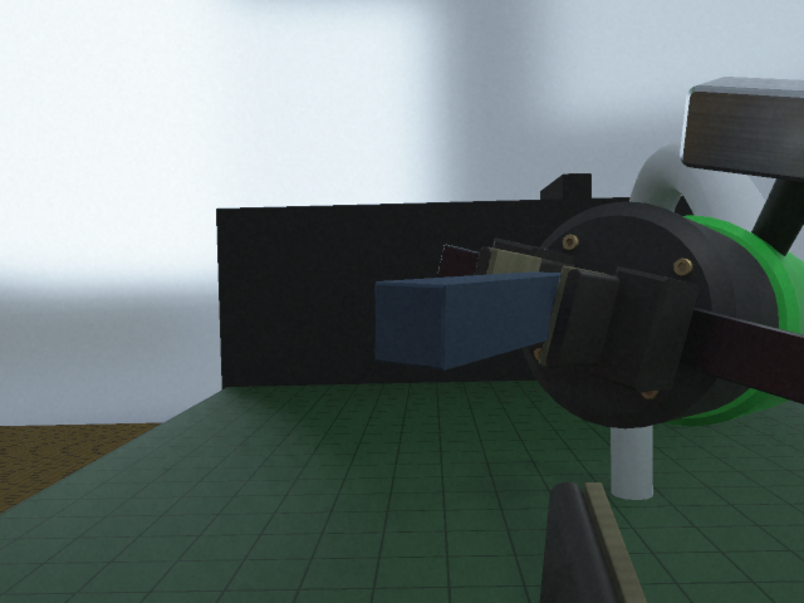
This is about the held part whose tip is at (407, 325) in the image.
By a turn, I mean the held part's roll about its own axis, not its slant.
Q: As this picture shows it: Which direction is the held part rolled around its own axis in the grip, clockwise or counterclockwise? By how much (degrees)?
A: Counterclockwise, 11°
